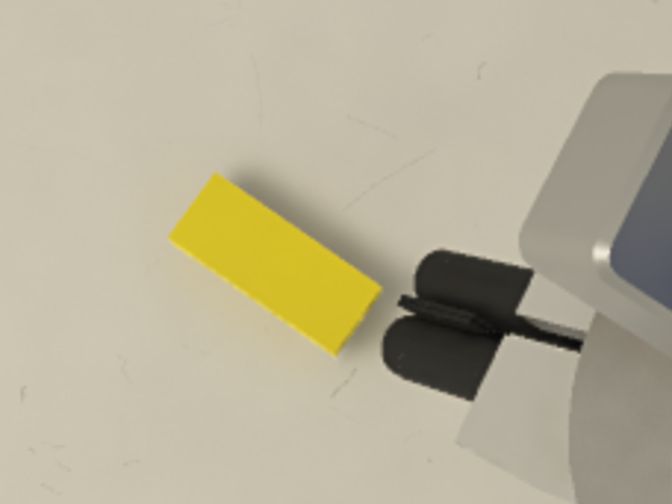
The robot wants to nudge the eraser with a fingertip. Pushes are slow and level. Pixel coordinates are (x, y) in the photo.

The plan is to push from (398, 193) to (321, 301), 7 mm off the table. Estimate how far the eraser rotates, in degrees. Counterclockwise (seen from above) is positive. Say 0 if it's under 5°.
-42
